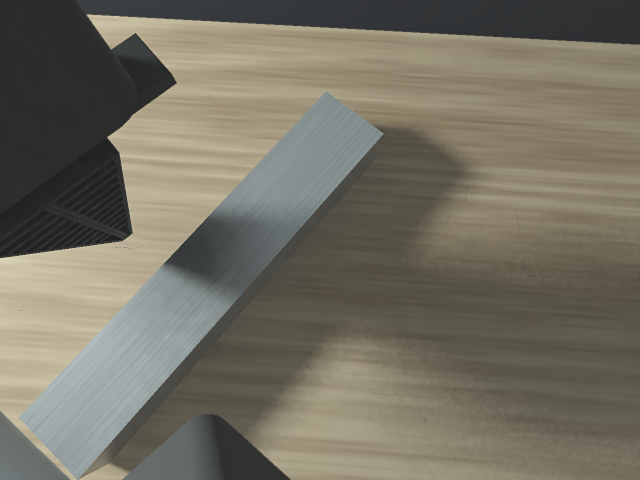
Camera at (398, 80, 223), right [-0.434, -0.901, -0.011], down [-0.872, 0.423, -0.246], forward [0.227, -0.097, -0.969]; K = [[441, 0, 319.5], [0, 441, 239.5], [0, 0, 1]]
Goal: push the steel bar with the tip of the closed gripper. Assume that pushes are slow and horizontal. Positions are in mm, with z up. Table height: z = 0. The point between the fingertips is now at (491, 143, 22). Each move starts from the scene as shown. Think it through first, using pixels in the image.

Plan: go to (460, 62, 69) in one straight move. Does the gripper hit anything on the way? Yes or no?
Path of the gripper's tip: (121, 229) to (296, 176)
Height above the table: 22 mm to 69 mm
Nothing is in the way.
Answer: No

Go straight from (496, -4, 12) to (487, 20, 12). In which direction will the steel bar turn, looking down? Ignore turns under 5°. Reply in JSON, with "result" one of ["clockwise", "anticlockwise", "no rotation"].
Center of mass: (221, 270)
Path: (388, 110) to (354, 142)
The line of the push goes through the center of mass.
That leaves almost no lever to turn it.
Answer: {"result": "no rotation"}

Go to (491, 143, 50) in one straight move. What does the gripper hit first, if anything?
Path of the gripper's tip: (121, 229) to (90, 210)
Height above the table: 22 mm to 50 mm
Nothing is in the way.
Answer: Nothing
